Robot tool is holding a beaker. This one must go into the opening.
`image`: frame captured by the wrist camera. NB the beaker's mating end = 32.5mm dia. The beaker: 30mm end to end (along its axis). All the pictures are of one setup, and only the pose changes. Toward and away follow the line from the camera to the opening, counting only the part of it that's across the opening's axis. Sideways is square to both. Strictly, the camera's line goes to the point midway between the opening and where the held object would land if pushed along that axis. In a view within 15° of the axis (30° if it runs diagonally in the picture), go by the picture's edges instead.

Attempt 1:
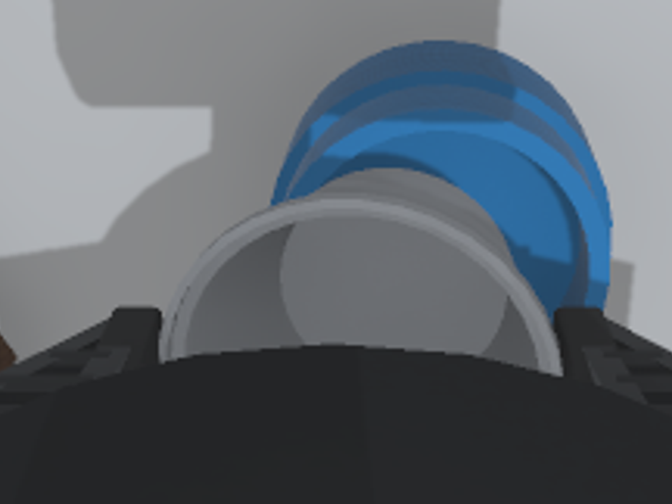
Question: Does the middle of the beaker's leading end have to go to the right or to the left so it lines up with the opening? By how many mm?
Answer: Right, 6.3 mm
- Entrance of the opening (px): [439, 276]
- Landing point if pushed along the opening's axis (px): [395, 257]
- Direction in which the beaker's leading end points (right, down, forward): [0.15, -0.45, 0.88]

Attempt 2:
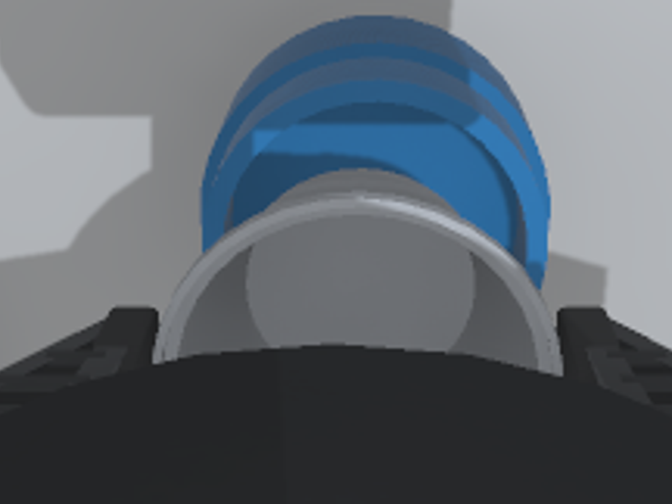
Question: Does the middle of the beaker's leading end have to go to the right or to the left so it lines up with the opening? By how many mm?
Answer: Right, 1.9 mm
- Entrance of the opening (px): [375, 252]
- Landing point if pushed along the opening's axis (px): [361, 262]
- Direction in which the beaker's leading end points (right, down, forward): [0.00, -0.45, 0.89]

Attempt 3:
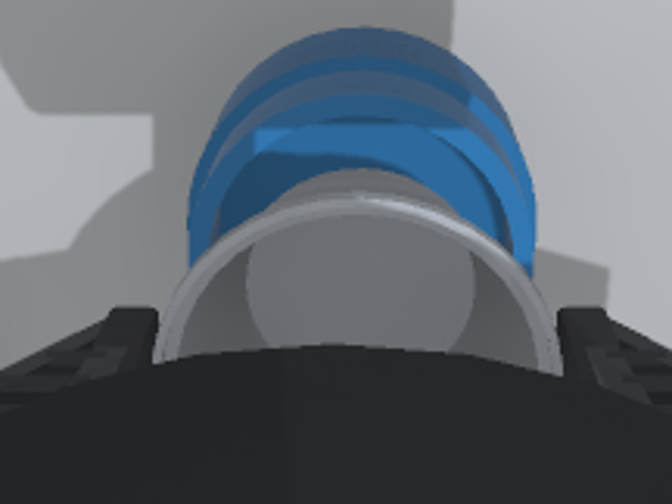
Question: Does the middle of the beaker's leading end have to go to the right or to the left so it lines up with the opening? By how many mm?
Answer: 0.0 mm
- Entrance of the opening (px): [361, 265]
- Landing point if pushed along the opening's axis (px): [361, 265]
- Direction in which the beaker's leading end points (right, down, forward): [0.00, -0.45, 0.89]

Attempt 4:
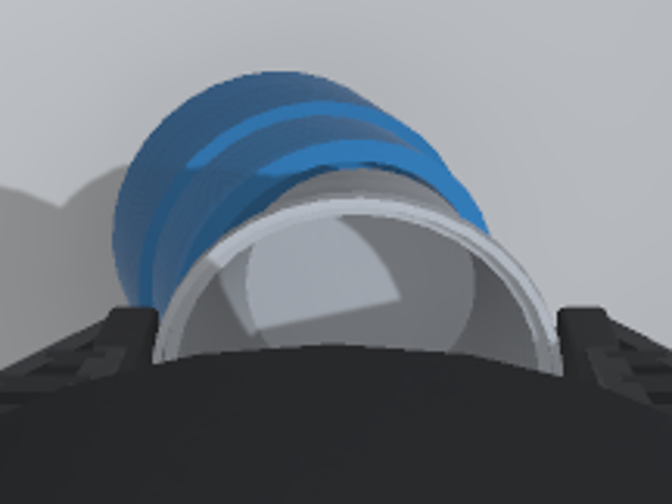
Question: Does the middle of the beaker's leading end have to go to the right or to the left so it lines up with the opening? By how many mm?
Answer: Left, 4.0 mm
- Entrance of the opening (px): [342, 307]
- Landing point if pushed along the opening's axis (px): [344, 268]
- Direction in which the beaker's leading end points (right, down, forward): [0.00, -0.45, 0.89]

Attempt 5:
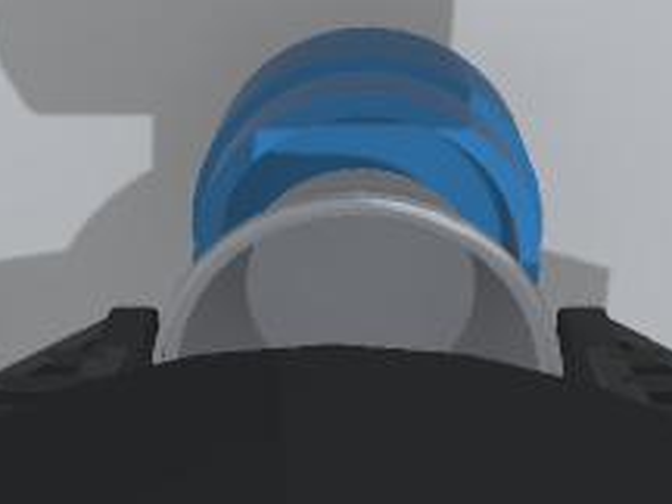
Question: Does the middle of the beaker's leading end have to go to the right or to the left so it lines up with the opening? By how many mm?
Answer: Right, 0.8 mm
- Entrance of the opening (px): [366, 265]
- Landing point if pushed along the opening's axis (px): [361, 265]
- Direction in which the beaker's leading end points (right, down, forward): [0.00, -0.45, 0.89]

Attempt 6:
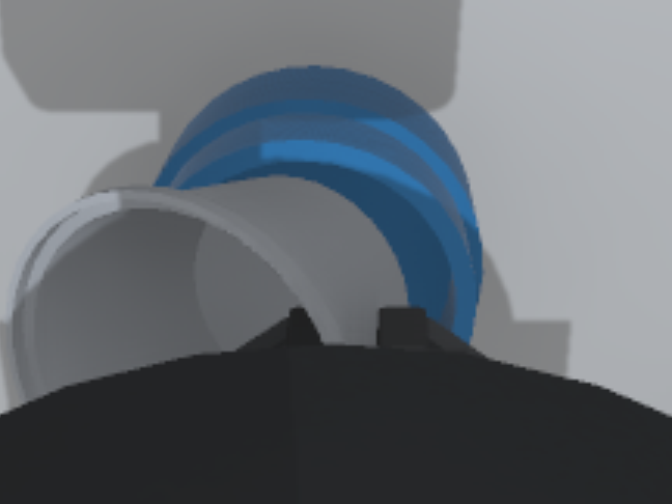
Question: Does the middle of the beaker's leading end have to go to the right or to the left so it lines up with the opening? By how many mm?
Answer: Right, 1.3 mm
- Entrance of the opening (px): [304, 306]
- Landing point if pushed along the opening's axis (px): [299, 273]
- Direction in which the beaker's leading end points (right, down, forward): [0.42, -0.38, 0.82]

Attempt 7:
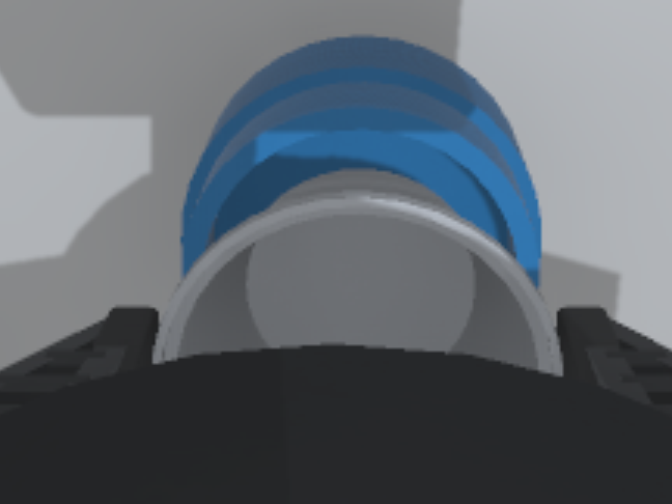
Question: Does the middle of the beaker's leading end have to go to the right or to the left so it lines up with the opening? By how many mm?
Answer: Left, 0.1 mm
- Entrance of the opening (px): [360, 283]
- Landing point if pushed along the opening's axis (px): [360, 282]
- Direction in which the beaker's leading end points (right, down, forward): [0.00, -0.44, 0.90]

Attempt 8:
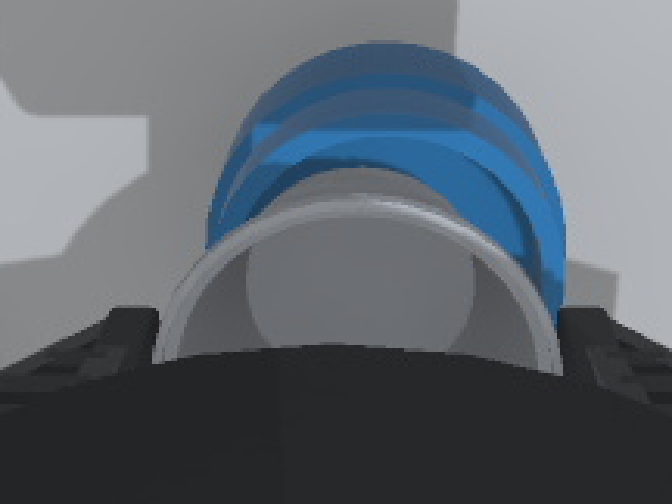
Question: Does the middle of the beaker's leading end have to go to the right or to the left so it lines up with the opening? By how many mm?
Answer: Right, 3.5 mm
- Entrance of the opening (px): [386, 288]
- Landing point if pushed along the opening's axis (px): [360, 280]
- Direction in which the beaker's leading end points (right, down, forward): [0.00, -0.46, 0.89]
